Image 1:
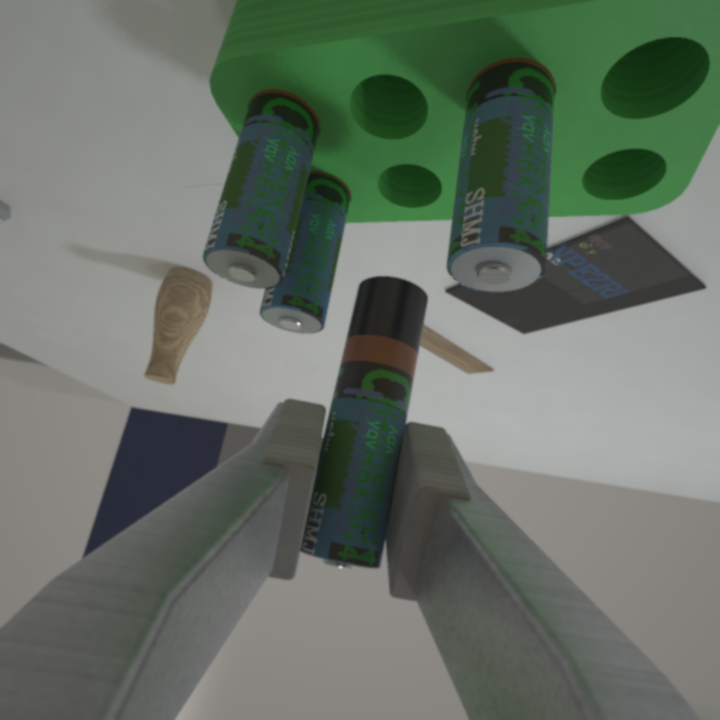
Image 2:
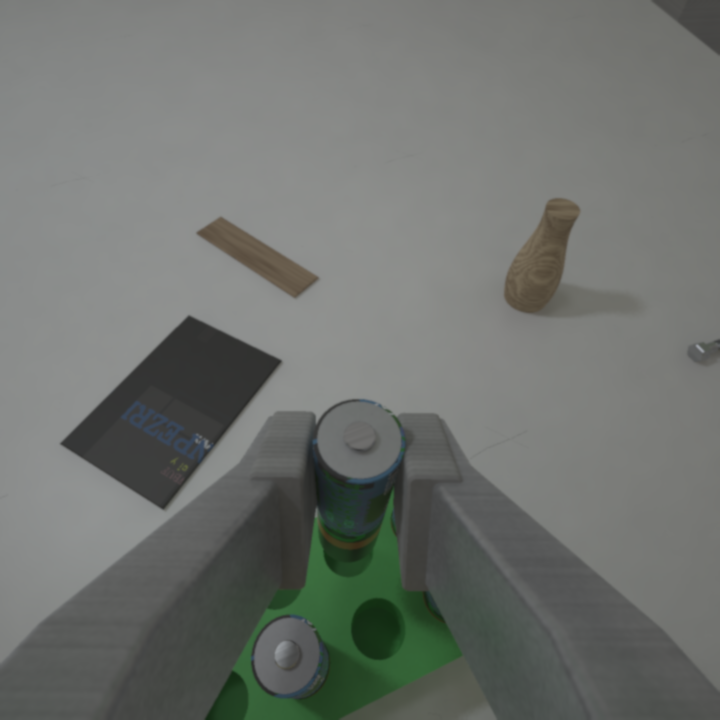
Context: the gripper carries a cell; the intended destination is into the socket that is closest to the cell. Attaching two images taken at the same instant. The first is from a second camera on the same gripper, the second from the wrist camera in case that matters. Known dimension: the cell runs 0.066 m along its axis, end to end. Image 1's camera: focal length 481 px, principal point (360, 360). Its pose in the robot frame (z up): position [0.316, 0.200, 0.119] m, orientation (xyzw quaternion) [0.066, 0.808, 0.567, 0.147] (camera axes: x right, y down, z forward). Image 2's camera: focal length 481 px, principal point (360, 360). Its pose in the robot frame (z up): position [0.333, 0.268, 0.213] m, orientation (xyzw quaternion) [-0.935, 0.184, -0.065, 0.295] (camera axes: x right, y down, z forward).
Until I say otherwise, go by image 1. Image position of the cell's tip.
(393, 293)
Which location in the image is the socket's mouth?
(409, 187)
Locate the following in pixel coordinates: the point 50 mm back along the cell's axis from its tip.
(352, 489)
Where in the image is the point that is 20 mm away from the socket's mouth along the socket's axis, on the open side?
(399, 247)
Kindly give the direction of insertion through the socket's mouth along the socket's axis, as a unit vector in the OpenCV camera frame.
[0.16, -0.94, 0.31]
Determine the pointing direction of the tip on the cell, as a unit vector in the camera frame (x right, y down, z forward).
[0.20, -0.93, 0.32]
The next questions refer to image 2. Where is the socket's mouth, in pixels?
(348, 550)
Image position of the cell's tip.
(348, 531)
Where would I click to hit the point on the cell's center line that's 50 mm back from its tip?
(355, 467)
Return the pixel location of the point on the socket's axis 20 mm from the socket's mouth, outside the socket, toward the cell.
(348, 535)
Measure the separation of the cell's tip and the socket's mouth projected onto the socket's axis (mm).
35.7 mm
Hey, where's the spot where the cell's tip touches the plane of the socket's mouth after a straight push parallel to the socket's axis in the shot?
(348, 558)
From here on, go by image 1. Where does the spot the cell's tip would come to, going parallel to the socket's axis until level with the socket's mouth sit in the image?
(411, 180)
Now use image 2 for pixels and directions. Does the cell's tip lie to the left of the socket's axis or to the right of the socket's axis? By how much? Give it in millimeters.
right, 0.2 mm
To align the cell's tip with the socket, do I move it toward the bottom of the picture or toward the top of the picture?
up
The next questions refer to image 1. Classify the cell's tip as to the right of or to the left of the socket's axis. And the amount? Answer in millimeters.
right, 0.1 mm
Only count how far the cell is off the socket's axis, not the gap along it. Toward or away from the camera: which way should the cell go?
Away from the camera
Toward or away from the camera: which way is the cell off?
Toward the camera
